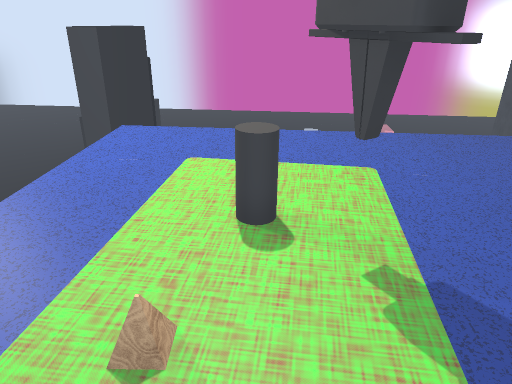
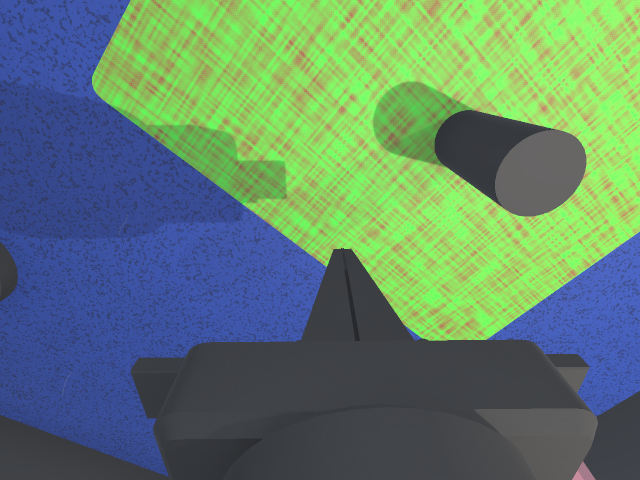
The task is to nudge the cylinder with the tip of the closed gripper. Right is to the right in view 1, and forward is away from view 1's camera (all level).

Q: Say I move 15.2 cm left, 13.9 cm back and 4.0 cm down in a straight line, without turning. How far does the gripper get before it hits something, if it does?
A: All the way
